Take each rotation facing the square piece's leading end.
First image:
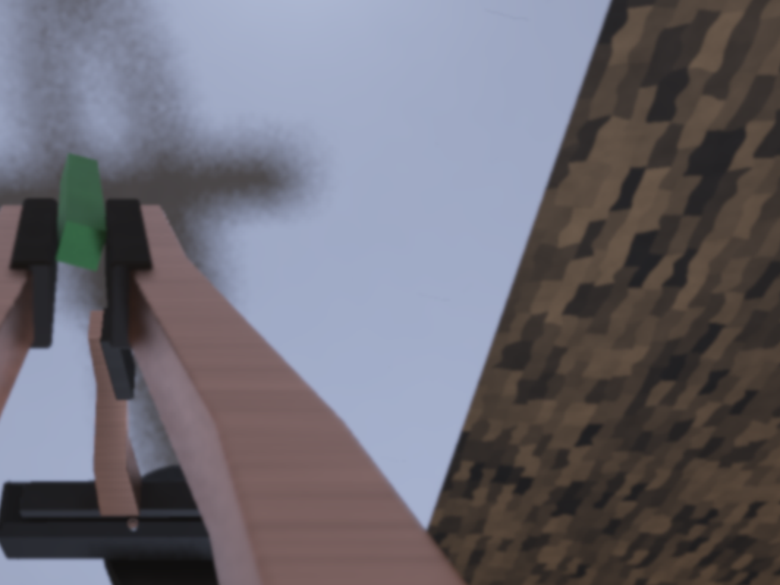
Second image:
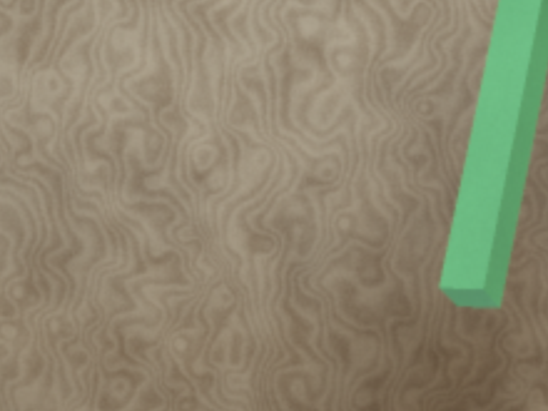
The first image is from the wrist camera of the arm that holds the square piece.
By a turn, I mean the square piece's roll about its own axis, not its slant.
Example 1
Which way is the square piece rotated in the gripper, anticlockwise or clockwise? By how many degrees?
Anticlockwise, 14.9 deg
